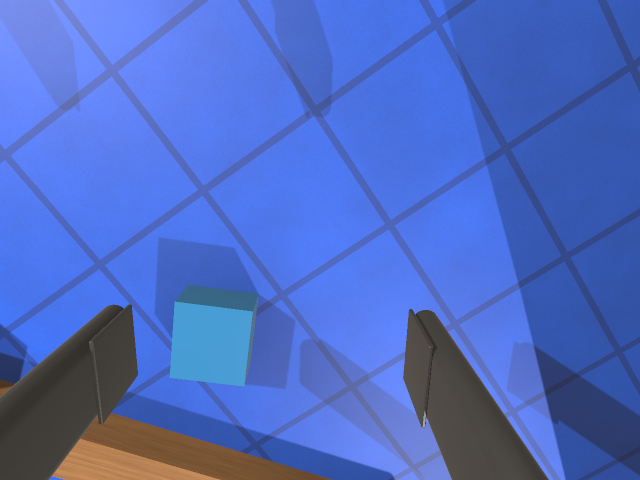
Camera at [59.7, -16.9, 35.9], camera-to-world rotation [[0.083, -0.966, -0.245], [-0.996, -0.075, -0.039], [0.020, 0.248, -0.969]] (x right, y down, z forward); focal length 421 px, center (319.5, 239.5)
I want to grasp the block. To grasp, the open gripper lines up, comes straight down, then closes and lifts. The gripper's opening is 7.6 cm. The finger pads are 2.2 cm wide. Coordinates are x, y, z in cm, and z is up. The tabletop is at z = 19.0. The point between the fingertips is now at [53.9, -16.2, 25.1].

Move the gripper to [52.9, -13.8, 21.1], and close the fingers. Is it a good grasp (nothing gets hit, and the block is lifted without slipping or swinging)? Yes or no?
No

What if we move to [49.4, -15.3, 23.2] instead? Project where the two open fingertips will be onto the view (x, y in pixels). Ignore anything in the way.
[134, 429] and [352, 431]

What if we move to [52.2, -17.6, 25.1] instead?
[183, 394] and [443, 397]

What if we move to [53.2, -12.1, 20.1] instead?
[81, 288] and [274, 291]
